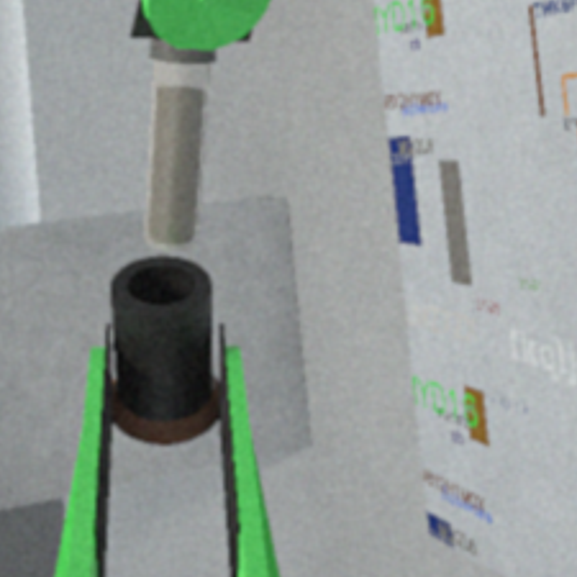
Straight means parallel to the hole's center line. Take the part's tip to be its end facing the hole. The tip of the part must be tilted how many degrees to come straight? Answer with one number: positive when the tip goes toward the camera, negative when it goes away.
-16°

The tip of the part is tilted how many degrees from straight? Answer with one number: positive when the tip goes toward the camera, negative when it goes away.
+16°

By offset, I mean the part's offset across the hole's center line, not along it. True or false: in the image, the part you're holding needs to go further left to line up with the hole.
True

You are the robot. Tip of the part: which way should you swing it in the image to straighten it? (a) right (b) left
a

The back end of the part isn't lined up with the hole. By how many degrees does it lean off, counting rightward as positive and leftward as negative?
+5°

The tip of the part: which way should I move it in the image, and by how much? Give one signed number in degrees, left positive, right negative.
-5°
